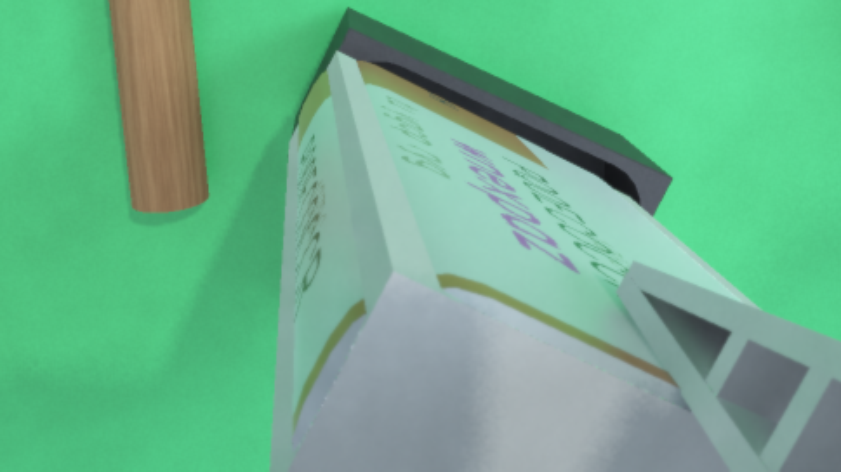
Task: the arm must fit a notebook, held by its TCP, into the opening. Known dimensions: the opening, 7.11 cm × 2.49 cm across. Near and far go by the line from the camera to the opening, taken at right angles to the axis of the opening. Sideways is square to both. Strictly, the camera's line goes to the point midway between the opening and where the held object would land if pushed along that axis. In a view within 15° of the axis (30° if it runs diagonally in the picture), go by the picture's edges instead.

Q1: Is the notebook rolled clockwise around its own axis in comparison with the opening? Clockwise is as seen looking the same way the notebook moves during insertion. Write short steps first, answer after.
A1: Across its tip, its midline runs from [435, 213] to [483, 123]
Matched to the opening, that would run from [437, 214] to [481, 123]
So it's rolled about 2° clockwise
Answer: yes
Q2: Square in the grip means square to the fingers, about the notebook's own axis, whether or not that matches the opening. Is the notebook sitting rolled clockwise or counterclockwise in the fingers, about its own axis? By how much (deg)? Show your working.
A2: Across its tip, its midline runs from [435, 213] to [483, 123]
Square in the fingers, that would run from [437, 214] to [481, 123]
So it's rolled about 2° clockwise
Answer: 2° clockwise
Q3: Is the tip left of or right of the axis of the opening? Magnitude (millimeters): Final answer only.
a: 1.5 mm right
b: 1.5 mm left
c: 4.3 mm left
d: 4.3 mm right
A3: c
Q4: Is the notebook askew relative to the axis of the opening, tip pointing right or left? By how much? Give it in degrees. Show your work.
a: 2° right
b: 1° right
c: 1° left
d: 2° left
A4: Tip at [459, 168]
50 mm back along its center line: [511, 250]
If it were straight, that would be at [499, 257]
The difference has a component of 13.1 px right
At about 6.51 px/mm, that's 13.1 / 6.51 = 2.0 mm
Its back end leans asin(2.0 / 50) = 2° that way, so its tip points left
Answer: d
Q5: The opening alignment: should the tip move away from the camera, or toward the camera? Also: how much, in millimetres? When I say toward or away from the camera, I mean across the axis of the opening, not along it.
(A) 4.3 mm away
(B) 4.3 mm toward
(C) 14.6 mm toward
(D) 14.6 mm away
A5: A
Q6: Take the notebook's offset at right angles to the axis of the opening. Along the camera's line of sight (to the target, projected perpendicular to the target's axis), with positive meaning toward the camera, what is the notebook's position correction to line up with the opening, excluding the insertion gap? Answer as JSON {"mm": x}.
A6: {"mm": -4.3}
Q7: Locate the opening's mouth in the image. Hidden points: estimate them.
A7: [482, 168]
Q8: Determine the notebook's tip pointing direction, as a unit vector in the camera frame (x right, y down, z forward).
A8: [-0.07, -0.12, 0.99]
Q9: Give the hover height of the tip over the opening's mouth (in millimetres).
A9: 7.3
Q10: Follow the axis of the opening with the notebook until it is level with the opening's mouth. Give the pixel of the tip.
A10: [455, 159]
